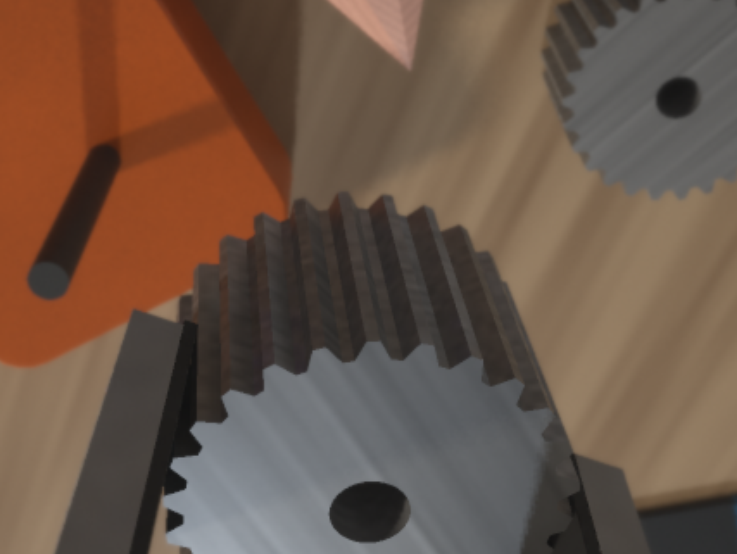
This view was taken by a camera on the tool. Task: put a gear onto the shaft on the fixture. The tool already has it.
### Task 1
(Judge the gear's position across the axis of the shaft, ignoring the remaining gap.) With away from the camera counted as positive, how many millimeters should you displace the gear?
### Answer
21 mm
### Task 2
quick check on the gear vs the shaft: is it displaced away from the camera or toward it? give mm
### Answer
toward the camera, 21 mm
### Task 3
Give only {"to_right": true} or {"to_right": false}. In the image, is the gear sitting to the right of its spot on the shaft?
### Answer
{"to_right": true}
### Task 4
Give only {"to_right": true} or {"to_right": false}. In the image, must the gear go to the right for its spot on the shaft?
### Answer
{"to_right": false}
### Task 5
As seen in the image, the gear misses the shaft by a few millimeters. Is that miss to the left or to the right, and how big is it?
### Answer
To the right, 29 mm
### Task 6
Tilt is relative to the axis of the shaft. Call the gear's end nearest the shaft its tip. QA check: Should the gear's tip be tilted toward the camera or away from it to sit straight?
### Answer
The tip should be tilted 2° away from the camera.
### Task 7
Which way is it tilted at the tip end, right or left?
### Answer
left
